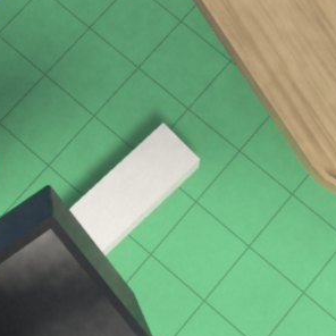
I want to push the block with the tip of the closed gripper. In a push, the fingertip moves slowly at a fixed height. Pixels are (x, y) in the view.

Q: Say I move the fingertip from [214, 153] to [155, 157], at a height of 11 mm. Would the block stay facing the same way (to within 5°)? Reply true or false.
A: false
